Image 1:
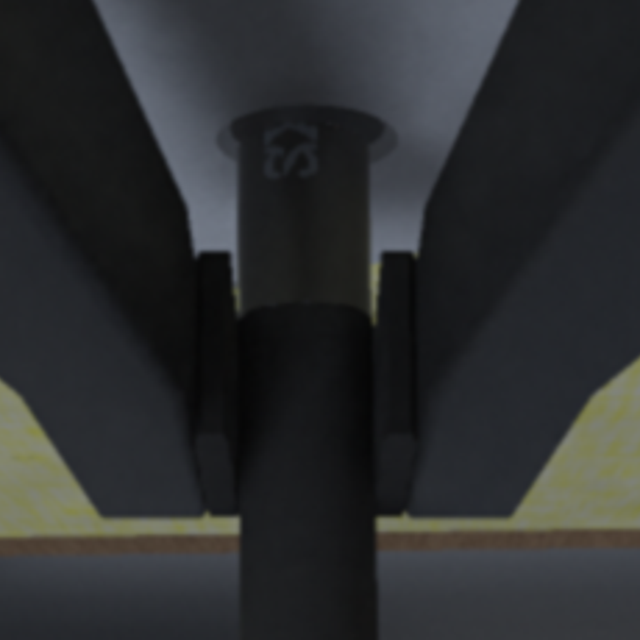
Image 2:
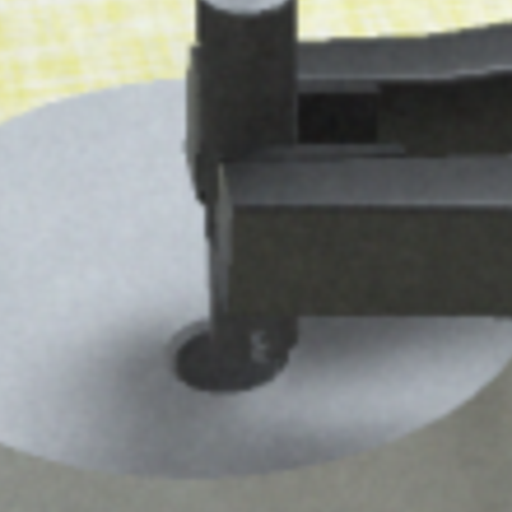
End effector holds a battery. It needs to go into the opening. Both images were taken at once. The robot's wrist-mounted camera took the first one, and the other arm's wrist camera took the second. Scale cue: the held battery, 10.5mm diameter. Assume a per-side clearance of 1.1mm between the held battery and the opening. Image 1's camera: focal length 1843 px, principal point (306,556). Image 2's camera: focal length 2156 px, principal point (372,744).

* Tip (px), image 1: (302,145)
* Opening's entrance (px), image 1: (307,141)
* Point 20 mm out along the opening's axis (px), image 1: (309,381)
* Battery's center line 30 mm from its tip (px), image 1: (307,519)
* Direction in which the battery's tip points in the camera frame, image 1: [-0.01, -0.99, 0.17]
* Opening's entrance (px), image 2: (226,353)
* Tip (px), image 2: (255,336)
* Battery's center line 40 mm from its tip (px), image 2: (246,24)
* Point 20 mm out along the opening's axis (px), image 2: (218,208)
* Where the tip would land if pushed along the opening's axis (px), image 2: (255,348)
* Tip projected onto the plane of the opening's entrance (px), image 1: (302,124)
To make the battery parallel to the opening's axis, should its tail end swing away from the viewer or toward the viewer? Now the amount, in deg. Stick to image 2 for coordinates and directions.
0°
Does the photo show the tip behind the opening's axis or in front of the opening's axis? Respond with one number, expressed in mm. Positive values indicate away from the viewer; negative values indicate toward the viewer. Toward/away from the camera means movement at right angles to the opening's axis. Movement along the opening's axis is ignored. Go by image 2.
+0.8
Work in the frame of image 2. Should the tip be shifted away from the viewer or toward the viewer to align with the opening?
Toward
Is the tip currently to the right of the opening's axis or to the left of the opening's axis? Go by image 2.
Right
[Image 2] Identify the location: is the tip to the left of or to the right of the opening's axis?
Right
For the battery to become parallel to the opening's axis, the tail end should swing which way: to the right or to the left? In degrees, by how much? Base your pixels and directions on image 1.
0°
